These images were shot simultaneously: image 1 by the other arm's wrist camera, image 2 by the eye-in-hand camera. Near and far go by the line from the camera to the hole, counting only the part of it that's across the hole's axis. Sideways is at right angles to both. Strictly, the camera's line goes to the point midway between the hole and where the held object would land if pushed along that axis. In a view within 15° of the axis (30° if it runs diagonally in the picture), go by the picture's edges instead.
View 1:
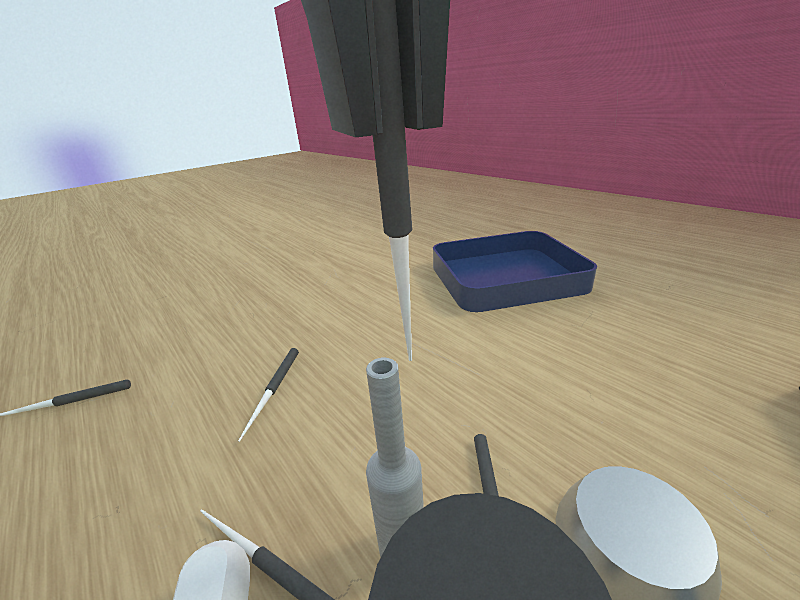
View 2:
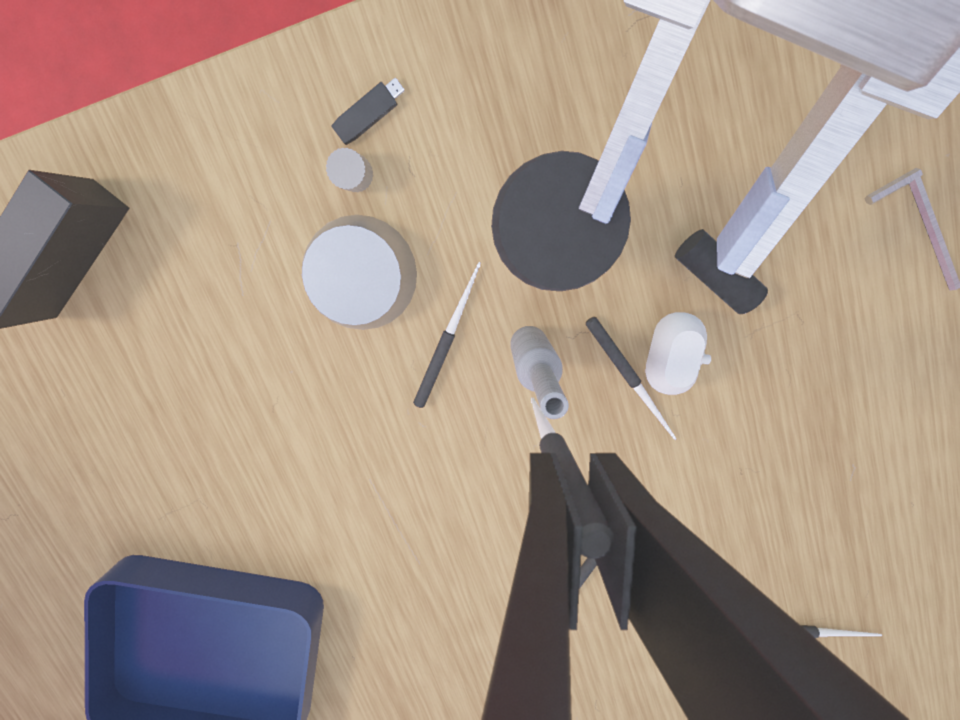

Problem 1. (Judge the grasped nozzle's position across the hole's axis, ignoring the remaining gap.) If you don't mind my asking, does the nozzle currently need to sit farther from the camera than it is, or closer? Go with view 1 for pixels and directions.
farther

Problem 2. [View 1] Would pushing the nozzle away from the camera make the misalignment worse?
No

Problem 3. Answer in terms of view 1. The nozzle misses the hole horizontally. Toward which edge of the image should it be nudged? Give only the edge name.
left

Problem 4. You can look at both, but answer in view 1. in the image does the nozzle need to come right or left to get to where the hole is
left

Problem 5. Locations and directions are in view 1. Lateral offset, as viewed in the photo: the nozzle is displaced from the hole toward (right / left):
Right

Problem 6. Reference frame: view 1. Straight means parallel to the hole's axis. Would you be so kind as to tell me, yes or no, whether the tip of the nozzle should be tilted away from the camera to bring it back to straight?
No

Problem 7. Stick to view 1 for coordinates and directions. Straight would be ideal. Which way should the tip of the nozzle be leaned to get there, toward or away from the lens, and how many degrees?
Toward the lens, 2°

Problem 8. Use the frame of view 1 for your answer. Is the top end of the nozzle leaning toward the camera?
Yes
